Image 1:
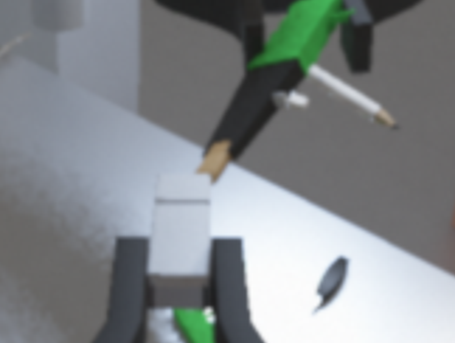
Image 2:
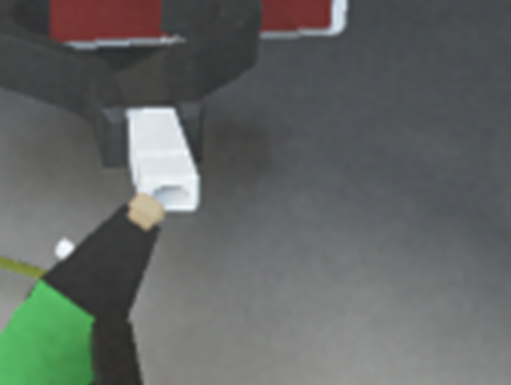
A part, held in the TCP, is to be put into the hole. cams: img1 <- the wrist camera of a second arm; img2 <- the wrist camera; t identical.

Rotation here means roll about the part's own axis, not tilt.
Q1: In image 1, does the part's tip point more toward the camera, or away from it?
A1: Toward
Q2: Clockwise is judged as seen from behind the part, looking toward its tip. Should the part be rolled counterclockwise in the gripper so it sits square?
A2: Yes
